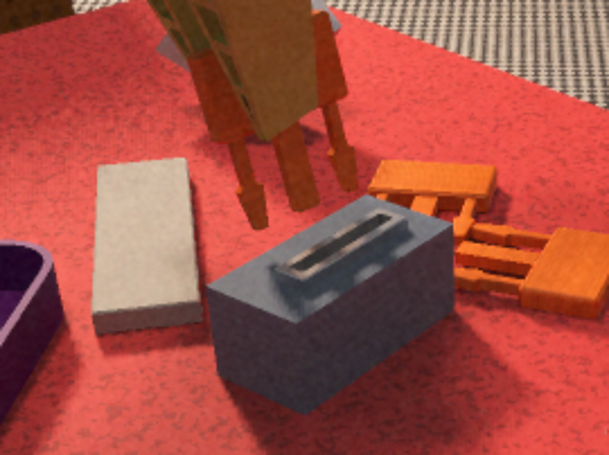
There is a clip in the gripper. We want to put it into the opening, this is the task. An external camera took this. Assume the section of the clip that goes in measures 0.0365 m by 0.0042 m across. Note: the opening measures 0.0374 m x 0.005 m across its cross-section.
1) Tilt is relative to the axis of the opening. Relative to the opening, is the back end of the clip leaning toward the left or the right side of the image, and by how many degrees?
Toward the left side, 10 degrees
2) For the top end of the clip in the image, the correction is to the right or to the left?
right
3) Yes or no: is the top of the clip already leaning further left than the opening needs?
yes
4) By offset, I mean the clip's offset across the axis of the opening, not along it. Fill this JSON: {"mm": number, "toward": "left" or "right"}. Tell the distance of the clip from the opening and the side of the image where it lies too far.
{"mm": 9, "toward": "left"}
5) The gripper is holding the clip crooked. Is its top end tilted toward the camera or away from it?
away
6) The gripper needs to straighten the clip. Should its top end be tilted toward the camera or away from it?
toward
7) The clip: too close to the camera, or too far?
Too far
